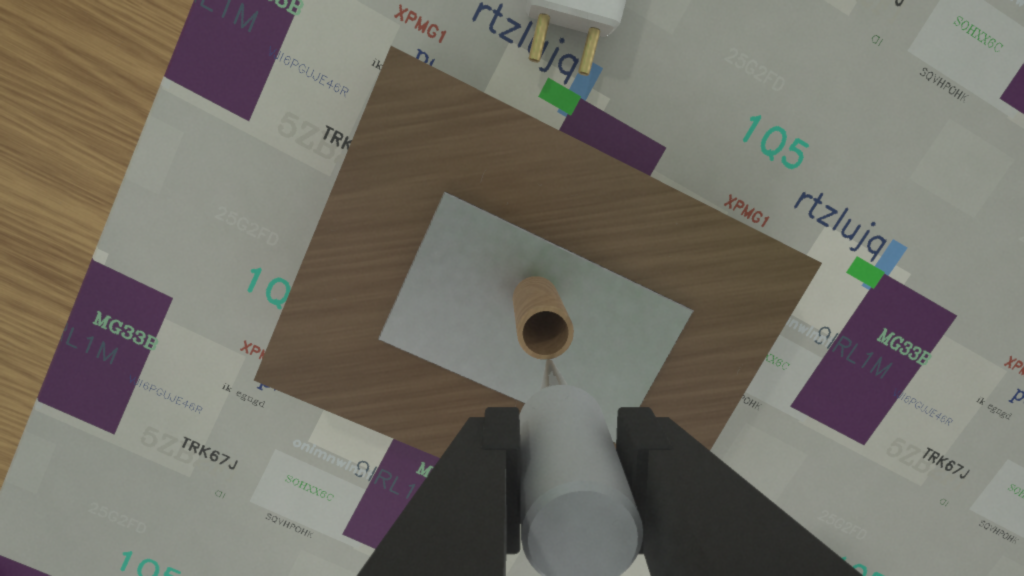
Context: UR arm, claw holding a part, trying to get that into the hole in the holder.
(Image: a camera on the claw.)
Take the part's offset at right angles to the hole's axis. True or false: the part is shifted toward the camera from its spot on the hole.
False
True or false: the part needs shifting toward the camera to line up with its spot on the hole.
True
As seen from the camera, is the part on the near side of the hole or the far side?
far
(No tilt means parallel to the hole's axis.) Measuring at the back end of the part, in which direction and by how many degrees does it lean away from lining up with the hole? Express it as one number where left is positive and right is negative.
+2°
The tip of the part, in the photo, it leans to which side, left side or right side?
right
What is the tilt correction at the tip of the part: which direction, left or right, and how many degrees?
Left, 2°
